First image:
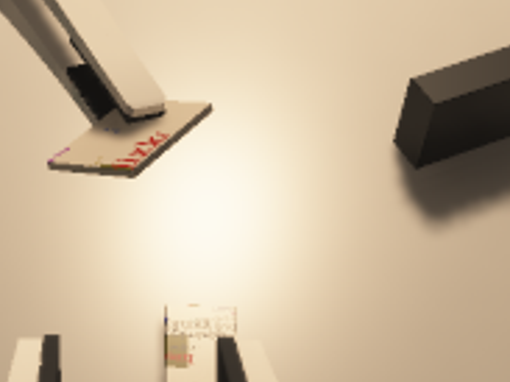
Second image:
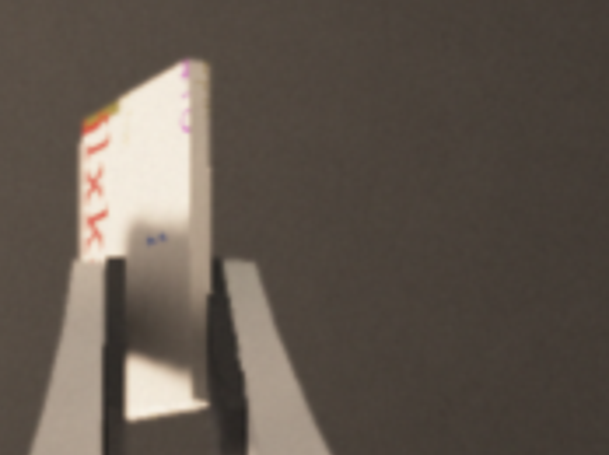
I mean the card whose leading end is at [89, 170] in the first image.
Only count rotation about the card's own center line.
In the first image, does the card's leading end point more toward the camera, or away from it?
toward
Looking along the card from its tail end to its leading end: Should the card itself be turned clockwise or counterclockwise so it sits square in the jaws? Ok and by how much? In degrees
25.2 degrees counterclockwise
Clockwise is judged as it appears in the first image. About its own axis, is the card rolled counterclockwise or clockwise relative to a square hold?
counterclockwise
